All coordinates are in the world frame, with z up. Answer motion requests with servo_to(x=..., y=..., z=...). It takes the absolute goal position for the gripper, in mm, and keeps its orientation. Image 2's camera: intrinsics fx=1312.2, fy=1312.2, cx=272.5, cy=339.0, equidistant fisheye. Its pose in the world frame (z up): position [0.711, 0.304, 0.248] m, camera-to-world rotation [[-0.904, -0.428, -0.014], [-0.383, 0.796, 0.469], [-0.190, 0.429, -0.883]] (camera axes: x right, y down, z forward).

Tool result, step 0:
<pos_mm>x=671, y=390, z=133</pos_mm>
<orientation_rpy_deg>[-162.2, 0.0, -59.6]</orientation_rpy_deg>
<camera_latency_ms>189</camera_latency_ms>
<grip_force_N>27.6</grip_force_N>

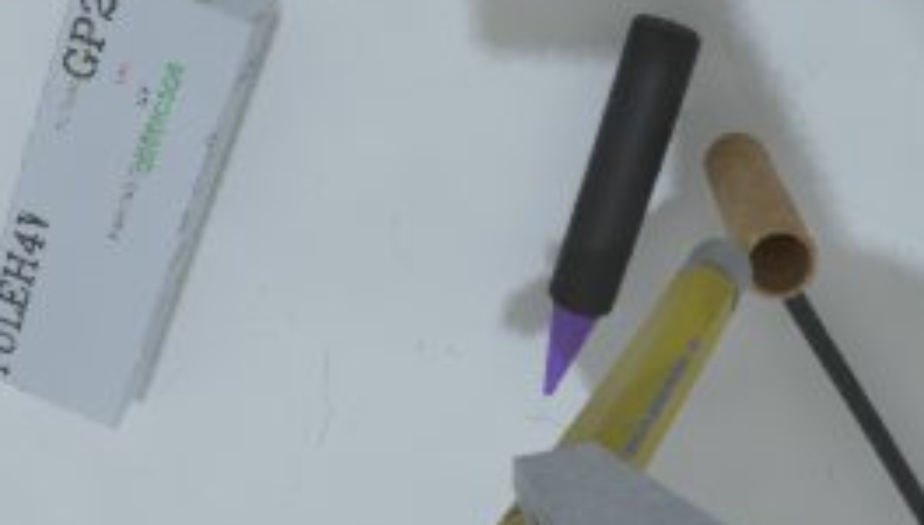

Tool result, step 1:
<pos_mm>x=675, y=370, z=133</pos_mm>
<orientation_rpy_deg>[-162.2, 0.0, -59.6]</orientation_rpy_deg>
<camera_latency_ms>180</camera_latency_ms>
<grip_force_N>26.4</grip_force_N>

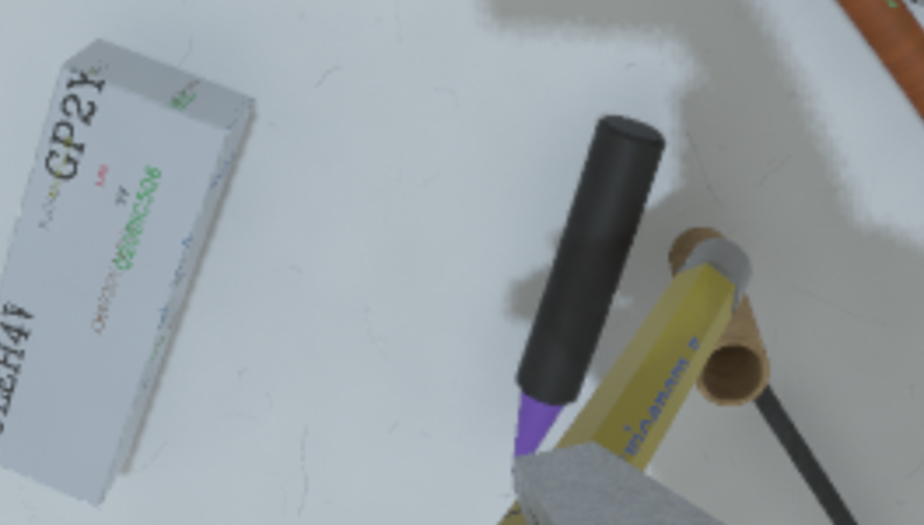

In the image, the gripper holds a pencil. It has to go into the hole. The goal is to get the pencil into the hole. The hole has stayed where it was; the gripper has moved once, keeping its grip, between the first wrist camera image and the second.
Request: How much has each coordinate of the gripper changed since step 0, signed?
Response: x=4, y=-20, z=0

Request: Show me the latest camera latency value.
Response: 180 ms
